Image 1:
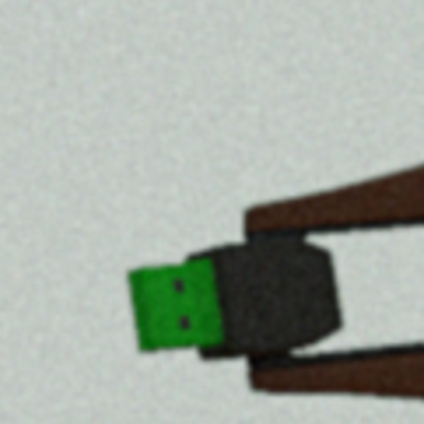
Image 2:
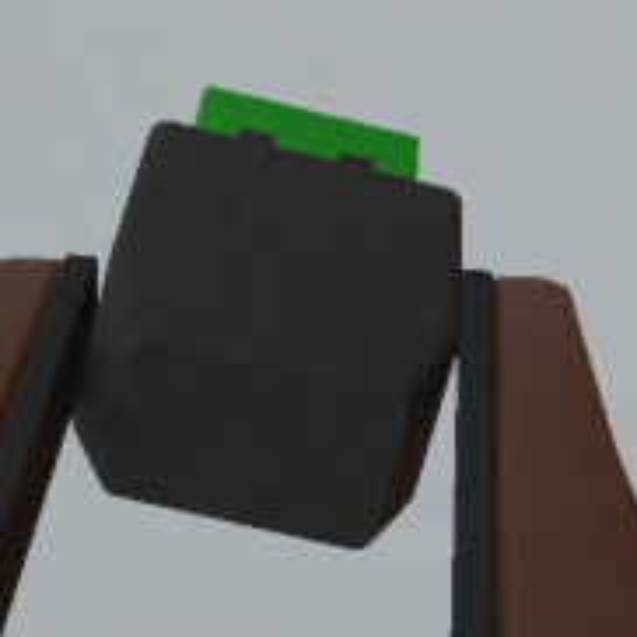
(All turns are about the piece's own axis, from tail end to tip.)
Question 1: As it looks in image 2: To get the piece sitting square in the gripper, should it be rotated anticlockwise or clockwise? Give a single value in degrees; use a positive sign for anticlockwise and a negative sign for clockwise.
+13

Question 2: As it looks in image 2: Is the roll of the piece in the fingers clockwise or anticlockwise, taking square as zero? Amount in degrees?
Clockwise, 13 degrees
